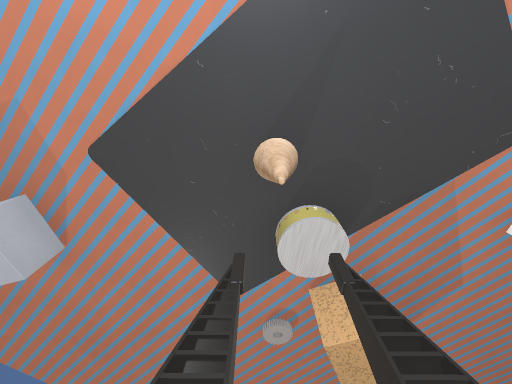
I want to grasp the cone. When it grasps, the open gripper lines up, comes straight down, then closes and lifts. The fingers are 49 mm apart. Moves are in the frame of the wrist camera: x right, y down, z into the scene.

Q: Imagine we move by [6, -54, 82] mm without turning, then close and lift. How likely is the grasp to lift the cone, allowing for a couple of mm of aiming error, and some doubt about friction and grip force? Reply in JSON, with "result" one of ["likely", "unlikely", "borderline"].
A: {"result": "likely"}
